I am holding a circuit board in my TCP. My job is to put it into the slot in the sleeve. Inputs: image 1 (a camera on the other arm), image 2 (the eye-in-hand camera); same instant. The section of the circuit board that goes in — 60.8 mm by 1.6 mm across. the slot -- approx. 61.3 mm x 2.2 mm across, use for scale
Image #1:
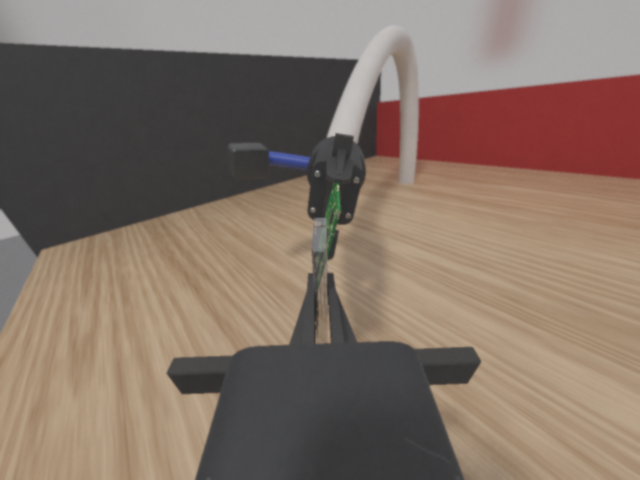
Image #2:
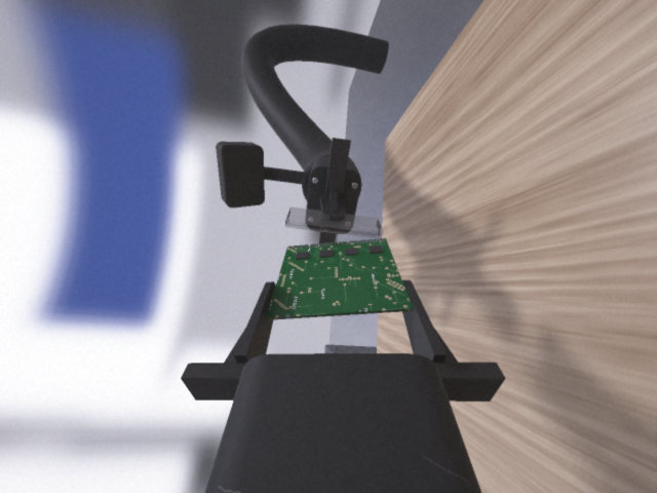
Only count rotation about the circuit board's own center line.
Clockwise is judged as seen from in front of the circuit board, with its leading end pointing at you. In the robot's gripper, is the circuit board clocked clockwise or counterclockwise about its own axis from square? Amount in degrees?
4° clockwise

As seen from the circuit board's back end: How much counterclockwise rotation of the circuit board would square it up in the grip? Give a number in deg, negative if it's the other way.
-4
